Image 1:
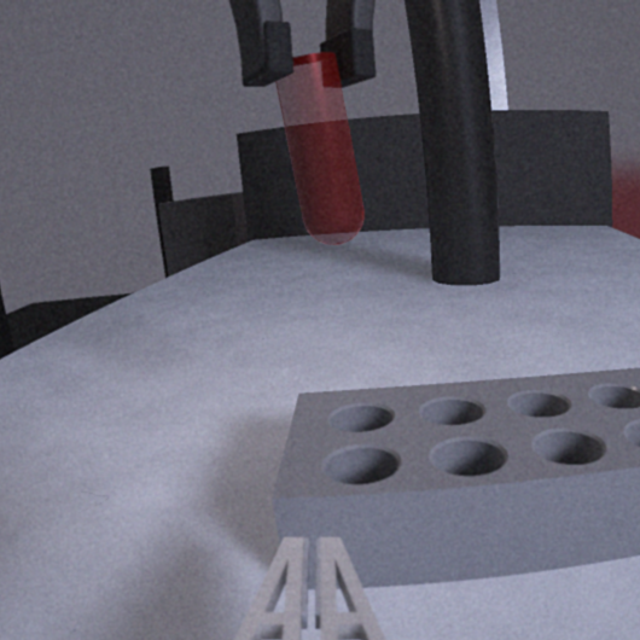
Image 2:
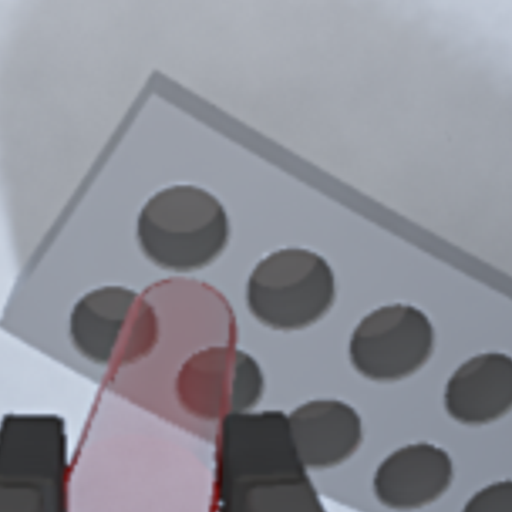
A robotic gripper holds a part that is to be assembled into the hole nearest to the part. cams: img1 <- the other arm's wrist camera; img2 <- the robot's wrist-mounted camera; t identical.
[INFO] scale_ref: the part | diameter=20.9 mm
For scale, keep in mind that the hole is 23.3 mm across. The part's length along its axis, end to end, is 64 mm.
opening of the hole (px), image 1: (361, 416)
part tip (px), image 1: (338, 243)
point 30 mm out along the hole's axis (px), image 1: (355, 339)
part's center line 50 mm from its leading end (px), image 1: (311, 100)
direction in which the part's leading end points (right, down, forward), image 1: [0.18, 0.91, 0.38]
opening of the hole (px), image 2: (182, 228)
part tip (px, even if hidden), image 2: (185, 309)
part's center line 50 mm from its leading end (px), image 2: (153, 444)
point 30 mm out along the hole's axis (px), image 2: (184, 270)
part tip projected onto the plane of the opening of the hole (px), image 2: (181, 210)
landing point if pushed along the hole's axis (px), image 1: (353, 412)
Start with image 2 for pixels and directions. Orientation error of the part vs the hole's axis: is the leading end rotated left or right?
right
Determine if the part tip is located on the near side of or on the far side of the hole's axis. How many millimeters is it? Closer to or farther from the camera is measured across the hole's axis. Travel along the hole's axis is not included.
near side, 5.0 mm
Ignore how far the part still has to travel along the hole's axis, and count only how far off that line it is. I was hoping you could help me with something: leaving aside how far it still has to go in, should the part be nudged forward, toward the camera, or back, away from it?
back
